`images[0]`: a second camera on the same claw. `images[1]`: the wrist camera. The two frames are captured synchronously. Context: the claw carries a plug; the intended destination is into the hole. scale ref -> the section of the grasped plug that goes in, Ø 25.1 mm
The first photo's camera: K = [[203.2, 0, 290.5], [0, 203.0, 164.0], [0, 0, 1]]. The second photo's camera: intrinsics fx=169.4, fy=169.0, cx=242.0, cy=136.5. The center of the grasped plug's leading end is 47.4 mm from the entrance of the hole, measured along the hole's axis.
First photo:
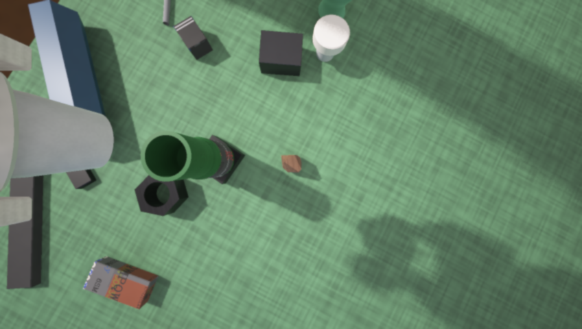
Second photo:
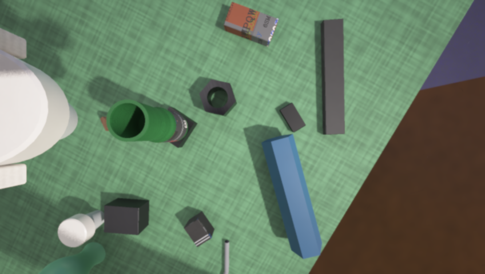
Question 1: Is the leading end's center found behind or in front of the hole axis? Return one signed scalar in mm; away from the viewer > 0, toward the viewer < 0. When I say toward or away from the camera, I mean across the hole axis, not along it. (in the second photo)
3
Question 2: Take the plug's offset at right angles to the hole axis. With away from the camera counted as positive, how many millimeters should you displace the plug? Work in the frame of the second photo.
-3 mm
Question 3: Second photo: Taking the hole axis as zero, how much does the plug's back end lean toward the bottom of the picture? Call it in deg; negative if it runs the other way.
-3
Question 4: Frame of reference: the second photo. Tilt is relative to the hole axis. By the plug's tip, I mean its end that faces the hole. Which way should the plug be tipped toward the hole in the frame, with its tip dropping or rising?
rising
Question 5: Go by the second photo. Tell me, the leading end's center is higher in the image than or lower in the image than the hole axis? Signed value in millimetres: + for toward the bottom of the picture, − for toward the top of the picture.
4
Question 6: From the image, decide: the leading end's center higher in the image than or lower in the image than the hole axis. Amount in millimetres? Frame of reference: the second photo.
4 mm lower
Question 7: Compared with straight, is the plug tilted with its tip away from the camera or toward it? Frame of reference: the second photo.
It's tilted with its tip away from the camera.
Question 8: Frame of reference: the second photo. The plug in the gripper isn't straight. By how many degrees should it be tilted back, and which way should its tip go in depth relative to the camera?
21°, tip toward the camera
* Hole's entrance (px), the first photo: (165, 156)
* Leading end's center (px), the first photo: (97, 140)
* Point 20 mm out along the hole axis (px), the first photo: (141, 154)
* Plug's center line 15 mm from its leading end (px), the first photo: (35, 136)
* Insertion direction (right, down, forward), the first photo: [0.01, 0.00, 1.00]
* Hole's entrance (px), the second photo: (127, 120)
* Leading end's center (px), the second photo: (48, 118)
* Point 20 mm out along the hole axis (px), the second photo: (105, 117)
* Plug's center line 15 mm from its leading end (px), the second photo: (20, 114)
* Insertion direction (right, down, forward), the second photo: [-0.01, 0.00, 1.00]
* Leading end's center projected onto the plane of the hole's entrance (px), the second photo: (122, 125)
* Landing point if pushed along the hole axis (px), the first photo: (171, 149)
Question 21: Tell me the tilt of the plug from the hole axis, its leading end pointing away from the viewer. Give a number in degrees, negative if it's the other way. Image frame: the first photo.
-21
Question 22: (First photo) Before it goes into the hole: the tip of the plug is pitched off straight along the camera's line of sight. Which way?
Toward the lens
